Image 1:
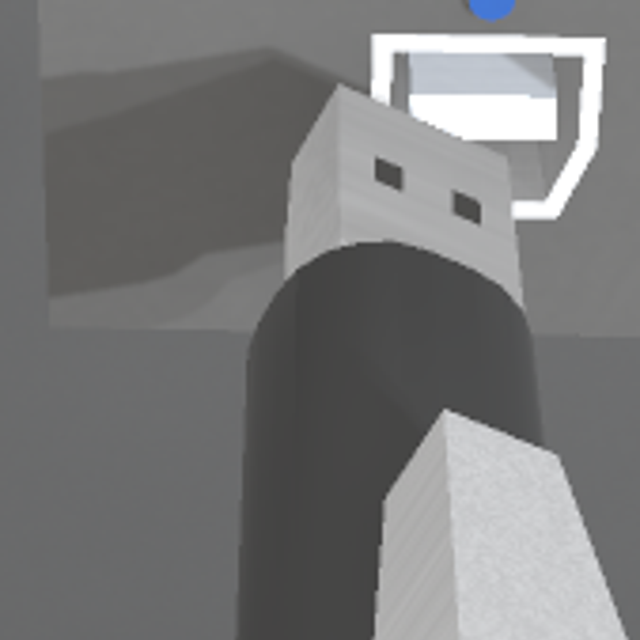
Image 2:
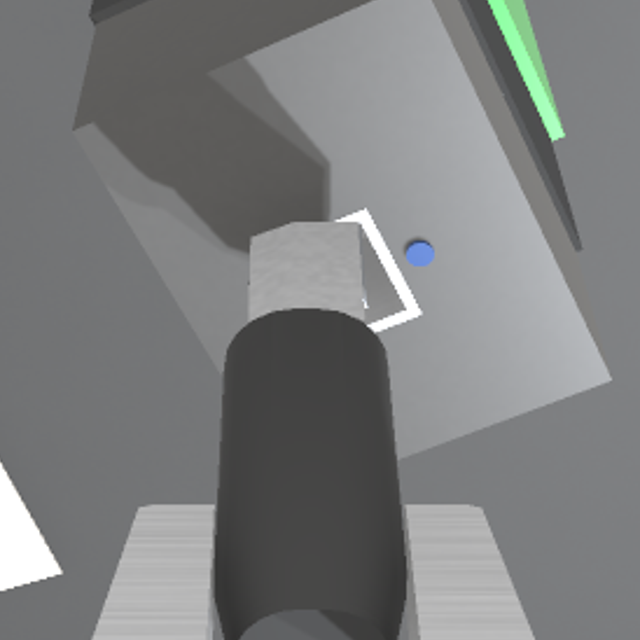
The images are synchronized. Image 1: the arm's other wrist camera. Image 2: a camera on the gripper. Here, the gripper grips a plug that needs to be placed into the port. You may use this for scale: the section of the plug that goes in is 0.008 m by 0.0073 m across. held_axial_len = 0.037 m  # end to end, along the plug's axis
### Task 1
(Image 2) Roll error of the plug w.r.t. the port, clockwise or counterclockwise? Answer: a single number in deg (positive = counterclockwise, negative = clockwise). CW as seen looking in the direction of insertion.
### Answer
-26
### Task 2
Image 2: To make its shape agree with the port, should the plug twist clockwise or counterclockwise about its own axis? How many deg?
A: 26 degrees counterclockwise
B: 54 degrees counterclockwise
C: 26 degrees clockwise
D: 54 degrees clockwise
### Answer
A
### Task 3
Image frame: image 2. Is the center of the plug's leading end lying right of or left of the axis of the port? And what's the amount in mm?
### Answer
left, 2 mm
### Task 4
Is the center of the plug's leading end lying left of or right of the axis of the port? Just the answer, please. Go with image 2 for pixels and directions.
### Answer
left
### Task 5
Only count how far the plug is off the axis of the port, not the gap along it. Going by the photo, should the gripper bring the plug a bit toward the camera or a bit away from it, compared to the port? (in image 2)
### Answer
A bit away from the camera, 4 mm.
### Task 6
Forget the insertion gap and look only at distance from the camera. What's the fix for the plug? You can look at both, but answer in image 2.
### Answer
Move it away from the camera.
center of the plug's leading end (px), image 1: x=383, y=182
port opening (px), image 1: x=484, y=127
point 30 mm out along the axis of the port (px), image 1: x=528, y=584
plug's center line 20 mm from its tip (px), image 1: x=394, y=480
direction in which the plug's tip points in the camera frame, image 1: [0.00, -0.49, 0.87]
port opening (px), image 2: x=336, y=285
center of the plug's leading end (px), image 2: x=303, y=269
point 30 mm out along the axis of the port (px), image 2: x=350, y=575
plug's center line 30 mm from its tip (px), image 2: x=310, y=572
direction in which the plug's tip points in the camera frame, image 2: [0.00, -0.49, 0.87]
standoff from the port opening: 4 mm
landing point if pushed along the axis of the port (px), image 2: x=303, y=240
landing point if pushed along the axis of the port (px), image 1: x=382, y=136
